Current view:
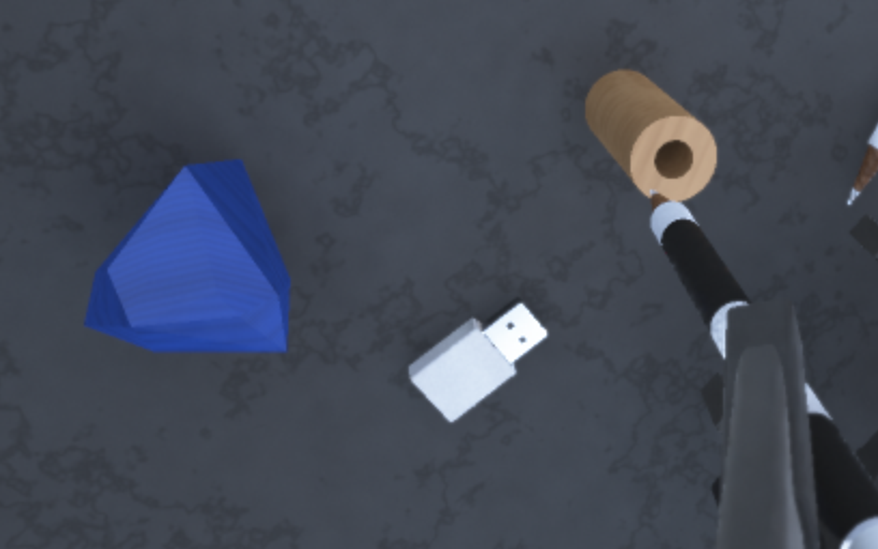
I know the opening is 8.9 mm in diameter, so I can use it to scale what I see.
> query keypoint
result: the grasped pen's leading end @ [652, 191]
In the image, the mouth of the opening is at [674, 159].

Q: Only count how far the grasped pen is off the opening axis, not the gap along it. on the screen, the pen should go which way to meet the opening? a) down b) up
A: b
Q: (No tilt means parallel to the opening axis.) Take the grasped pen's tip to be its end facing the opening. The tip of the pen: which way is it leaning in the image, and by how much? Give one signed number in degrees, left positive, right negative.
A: -5°
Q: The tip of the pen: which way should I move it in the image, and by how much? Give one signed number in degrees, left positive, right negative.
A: 5°
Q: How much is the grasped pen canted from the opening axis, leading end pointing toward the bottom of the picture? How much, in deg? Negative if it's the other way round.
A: +1
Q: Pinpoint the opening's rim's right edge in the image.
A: [693, 157]
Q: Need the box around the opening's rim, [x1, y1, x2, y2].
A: [654, 140, 693, 179]
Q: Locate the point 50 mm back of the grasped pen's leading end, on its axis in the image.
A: [713, 290]
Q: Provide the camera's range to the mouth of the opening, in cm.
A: 22.9 cm
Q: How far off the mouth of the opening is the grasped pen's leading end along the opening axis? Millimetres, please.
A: 12.0 mm
